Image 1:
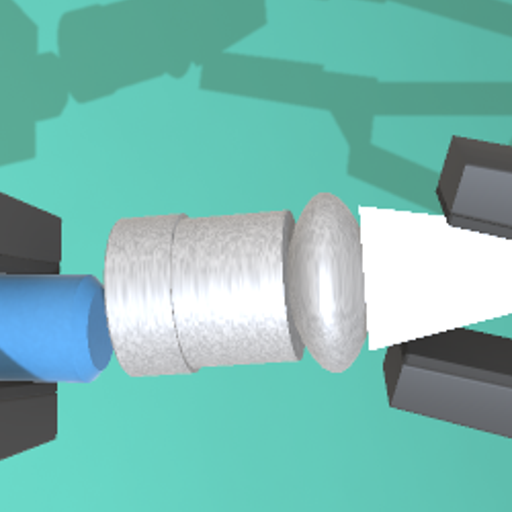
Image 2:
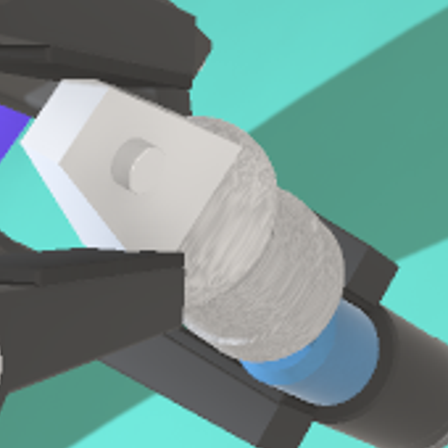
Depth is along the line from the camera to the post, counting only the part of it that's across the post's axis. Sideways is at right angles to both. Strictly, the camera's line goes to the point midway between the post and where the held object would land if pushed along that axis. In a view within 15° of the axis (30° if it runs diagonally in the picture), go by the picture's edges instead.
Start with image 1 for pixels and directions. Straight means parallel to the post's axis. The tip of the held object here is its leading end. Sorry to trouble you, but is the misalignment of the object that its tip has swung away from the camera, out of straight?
No
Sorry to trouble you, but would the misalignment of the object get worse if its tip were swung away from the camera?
No
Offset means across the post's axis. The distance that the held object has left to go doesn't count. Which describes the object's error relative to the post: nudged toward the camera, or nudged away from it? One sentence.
It's nudged toward the camera.
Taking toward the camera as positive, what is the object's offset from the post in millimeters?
2.2 mm
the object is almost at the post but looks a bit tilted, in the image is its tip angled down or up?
its tip is angled down.
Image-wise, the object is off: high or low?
High
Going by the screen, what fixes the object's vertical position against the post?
Bring it lower
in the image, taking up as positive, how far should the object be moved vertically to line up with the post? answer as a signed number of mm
-4.2 mm
